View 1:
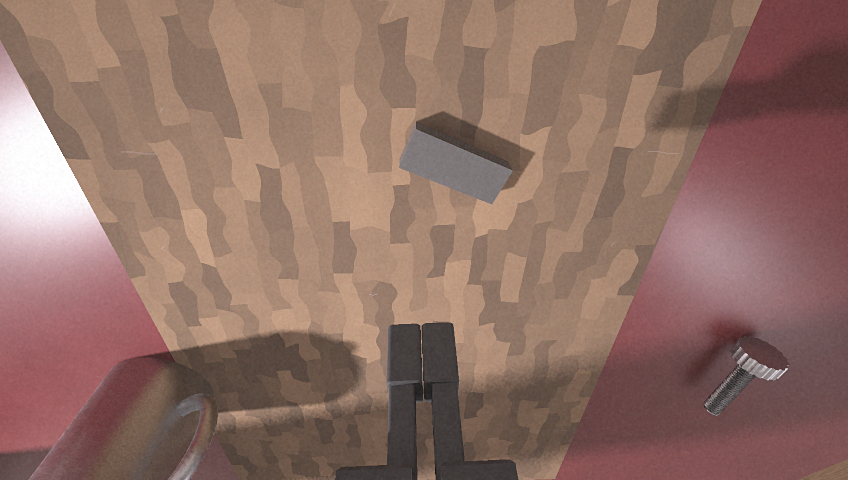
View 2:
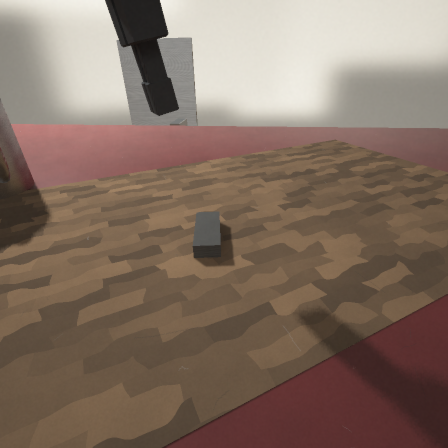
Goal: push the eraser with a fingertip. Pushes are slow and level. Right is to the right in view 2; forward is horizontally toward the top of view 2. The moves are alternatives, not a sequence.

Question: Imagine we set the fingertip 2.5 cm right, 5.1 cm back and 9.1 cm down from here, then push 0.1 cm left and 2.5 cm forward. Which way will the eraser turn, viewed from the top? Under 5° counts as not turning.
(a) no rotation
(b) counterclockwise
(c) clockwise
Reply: a

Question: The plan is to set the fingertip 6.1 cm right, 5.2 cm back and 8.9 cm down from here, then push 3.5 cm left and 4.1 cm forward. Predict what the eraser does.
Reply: It slides, and turns clockwise by about 30° (seen from above).

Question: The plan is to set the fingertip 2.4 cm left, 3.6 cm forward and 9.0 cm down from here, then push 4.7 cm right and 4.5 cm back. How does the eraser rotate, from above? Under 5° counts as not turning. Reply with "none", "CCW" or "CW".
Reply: CW

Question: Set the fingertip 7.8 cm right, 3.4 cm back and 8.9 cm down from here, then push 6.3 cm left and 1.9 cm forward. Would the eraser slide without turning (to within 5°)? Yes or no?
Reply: No

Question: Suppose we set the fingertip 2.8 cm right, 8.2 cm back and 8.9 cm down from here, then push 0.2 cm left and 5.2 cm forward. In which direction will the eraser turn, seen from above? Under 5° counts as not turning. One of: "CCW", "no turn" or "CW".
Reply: no turn
